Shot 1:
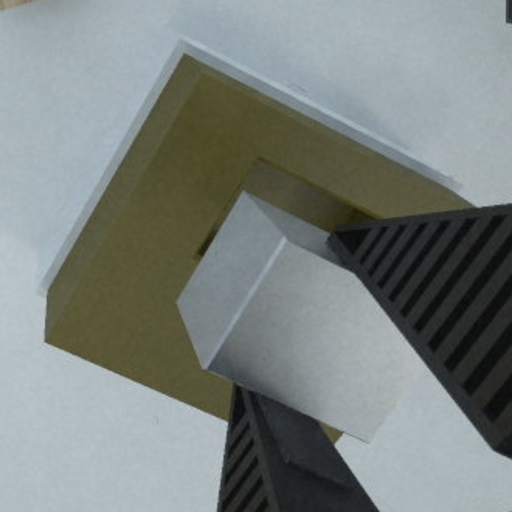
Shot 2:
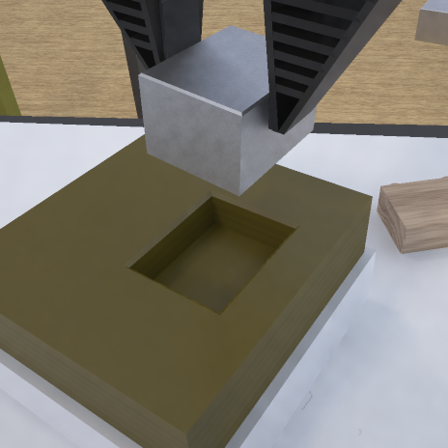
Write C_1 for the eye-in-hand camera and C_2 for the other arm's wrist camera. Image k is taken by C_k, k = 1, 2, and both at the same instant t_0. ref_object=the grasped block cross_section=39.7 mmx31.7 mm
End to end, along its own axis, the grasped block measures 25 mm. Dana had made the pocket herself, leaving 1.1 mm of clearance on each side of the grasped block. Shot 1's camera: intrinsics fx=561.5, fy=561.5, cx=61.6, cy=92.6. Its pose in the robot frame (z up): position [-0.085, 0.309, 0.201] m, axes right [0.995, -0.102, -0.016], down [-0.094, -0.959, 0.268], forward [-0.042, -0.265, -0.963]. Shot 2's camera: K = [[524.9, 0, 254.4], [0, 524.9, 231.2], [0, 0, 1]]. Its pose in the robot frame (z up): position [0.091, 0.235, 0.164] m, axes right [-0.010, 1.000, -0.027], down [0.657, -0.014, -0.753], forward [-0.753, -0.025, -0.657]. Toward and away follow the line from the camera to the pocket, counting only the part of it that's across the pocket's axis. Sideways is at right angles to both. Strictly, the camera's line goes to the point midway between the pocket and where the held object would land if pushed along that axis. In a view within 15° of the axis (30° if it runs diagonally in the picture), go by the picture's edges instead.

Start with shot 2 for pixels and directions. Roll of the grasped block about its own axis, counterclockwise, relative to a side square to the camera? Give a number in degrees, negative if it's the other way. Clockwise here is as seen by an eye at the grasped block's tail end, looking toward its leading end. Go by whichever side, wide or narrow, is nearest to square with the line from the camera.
-34
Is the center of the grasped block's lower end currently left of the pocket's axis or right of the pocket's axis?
Right
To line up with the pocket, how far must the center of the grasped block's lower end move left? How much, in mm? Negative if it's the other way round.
8.2
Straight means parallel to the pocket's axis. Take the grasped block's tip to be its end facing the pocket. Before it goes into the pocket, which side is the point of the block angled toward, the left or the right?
It's angled toward the left.
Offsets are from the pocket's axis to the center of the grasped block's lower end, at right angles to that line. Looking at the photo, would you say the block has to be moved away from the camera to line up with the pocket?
No
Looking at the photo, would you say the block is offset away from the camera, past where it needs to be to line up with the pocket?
Yes
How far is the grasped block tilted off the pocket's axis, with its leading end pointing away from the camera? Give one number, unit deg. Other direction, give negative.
3
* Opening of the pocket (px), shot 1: (289, 239)
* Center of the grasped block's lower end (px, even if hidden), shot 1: (279, 280)
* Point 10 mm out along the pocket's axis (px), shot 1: (303, 258)
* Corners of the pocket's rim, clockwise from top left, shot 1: (259, 161), (383, 222), (317, 312), (197, 256)
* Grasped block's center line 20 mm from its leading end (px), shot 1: (318, 331)
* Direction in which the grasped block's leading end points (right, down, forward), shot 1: [-0.02, -0.19, 0.98]
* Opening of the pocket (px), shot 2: (214, 244)
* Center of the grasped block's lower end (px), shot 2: (233, 142)
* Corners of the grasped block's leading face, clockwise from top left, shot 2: (150, 154), (229, 100), (310, 131), (238, 196)
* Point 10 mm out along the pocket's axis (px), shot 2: (212, 219)
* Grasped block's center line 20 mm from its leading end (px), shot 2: (235, 80)
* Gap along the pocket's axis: 28.6 mm
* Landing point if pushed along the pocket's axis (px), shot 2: (238, 217)
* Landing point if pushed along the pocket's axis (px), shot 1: (244, 222)
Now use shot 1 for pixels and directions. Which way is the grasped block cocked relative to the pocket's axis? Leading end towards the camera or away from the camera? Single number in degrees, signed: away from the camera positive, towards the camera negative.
3
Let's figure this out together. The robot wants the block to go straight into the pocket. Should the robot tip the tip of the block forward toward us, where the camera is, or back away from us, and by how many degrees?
Forward toward us, 3 degrees.
